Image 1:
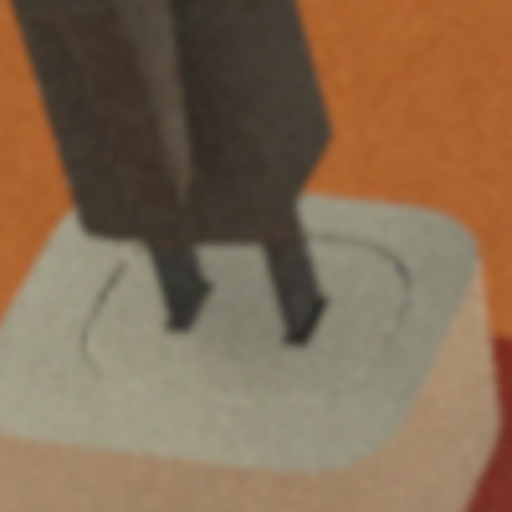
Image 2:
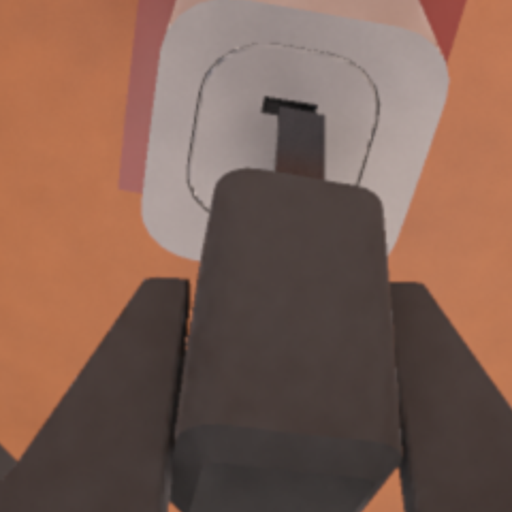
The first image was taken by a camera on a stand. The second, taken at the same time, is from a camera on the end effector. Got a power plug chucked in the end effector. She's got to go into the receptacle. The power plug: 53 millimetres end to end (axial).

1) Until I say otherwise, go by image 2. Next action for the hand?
Swing the power plug's tail end 3° right and 7° to the near side, pivoting on its tip. Shift the power plug 1.6 mm left. Then guide it straight in.
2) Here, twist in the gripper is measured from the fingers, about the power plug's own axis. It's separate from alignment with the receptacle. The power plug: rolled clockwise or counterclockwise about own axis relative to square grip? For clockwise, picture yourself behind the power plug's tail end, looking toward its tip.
Clockwise
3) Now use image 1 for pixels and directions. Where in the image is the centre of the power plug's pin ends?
[248, 315]
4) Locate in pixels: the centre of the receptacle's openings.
[247, 313]
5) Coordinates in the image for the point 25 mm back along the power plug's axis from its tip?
[191, 121]
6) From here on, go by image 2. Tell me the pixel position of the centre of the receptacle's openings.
[280, 145]
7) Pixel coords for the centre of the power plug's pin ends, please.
[292, 147]
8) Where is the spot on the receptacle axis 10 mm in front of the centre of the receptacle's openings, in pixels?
[281, 187]
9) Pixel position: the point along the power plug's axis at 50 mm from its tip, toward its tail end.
[276, 477]
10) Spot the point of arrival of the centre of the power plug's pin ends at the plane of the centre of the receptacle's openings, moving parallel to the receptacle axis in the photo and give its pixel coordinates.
[292, 143]
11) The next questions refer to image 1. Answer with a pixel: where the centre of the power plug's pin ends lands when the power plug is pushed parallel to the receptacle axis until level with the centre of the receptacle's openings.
[249, 323]
